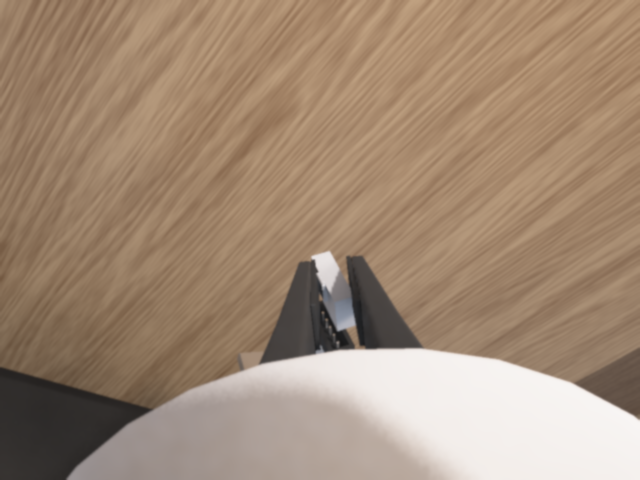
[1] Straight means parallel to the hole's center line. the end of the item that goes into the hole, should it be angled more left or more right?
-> left
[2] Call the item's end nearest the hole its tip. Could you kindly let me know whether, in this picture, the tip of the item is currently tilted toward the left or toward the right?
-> The tip is tilted toward the right.
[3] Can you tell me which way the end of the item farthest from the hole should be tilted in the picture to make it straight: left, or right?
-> Right
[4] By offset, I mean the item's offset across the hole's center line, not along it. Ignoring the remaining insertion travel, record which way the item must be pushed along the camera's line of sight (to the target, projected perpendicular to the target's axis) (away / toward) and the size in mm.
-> Away, 6.1 mm
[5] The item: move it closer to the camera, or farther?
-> Farther
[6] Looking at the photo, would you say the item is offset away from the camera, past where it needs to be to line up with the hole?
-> No
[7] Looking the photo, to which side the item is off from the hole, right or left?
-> Right
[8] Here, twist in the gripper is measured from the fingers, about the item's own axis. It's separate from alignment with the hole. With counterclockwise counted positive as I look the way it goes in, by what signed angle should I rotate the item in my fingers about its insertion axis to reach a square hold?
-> -15°
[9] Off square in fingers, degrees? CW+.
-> -15°
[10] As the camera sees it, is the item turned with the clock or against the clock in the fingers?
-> against
